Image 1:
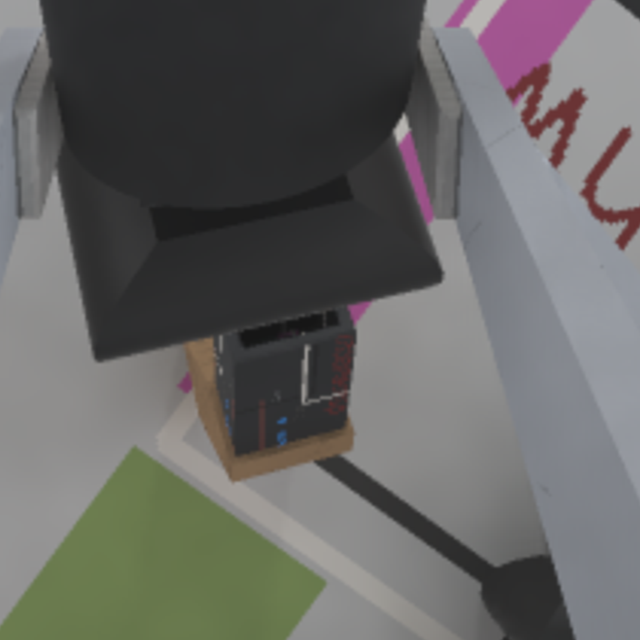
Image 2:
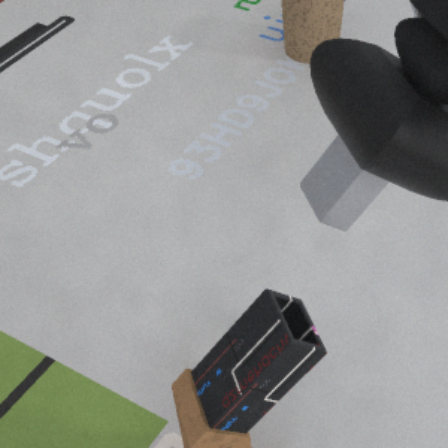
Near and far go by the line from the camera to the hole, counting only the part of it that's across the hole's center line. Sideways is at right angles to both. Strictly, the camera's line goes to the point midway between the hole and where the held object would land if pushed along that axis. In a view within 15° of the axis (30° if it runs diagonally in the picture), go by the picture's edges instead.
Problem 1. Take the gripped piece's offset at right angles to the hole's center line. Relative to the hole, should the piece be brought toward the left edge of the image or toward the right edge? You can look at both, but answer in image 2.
It should be brought toward the right edge.
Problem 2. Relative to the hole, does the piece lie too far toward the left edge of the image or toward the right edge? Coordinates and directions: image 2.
It lies too far toward the left edge.
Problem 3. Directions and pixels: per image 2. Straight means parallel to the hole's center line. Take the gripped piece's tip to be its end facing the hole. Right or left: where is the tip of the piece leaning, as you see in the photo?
right
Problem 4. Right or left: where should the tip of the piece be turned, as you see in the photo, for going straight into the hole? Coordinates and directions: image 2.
left
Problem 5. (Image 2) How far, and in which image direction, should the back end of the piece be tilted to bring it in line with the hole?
1.8° to the right
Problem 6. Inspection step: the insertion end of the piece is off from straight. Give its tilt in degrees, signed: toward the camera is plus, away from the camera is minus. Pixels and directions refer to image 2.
-1.7°
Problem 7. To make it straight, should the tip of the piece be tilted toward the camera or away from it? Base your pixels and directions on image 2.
The tip should be tilted 1.7° toward the camera.
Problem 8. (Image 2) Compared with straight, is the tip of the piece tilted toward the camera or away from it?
The tip is tilted 1.7° away from the camera.
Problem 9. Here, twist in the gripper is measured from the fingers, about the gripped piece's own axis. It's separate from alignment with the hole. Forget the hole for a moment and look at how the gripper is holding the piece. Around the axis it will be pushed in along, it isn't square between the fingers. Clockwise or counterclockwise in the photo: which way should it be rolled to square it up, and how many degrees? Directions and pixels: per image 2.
clockwise, 13.7 degrees
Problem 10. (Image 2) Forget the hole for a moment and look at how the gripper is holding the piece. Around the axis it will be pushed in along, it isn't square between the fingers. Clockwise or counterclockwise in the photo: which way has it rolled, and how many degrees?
counterclockwise, 13.7 degrees
